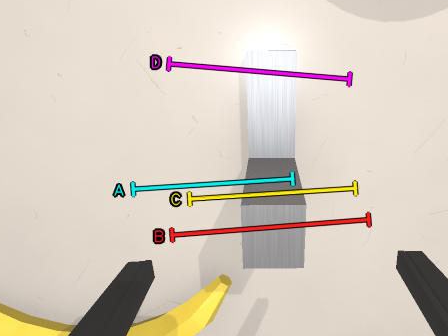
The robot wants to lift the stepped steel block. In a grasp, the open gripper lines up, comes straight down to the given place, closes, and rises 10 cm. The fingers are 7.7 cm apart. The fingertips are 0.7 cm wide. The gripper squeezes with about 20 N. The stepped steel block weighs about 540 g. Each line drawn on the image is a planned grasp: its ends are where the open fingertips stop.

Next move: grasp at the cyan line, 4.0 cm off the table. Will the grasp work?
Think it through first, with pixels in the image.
Open fingertips: (133, 189) and (292, 178)
Way in: a finger hits the stepped steel block at (298, 204).
Answer: No.
